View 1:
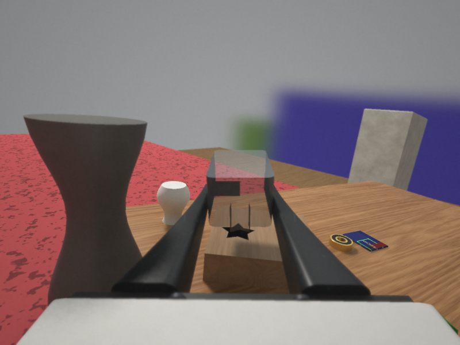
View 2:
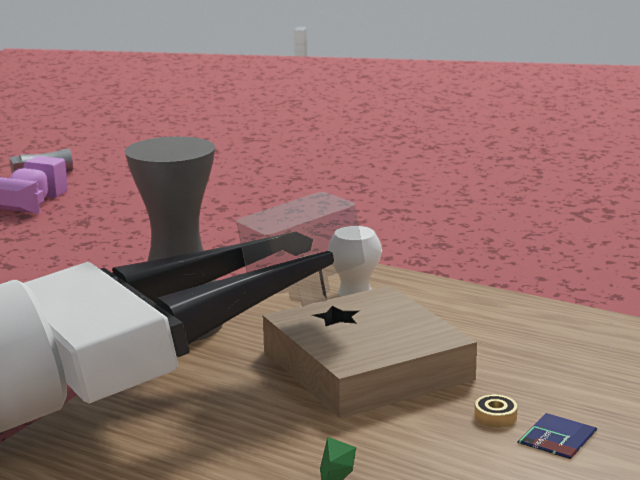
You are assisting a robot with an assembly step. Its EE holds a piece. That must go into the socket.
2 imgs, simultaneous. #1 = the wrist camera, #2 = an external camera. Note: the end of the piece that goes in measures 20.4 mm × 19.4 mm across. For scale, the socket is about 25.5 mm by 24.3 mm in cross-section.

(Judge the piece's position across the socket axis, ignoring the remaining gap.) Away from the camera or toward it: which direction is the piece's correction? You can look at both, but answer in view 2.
Away from the camera.

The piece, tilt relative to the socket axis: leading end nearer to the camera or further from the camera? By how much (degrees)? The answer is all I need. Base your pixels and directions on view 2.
1 degree nearer

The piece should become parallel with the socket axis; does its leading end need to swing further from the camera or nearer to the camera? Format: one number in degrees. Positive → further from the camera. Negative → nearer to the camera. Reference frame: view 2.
+1

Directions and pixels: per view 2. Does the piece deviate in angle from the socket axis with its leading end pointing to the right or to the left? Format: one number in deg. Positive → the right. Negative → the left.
+9
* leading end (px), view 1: [239, 224]
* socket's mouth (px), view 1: [238, 231]
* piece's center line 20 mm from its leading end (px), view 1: [240, 198]
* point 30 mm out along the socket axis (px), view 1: [242, 193]
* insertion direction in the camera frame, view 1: [-0.09, 0.96, 0.25]
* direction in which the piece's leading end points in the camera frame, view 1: [0.01, 0.93, 0.37]
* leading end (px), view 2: [311, 298]
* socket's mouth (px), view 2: [337, 316]
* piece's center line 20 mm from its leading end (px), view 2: [304, 260]
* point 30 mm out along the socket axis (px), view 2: [336, 260]
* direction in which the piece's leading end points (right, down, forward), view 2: [0.17, 0.93, 0.33]
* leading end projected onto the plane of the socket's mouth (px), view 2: [312, 322]
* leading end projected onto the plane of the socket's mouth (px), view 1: [238, 241]
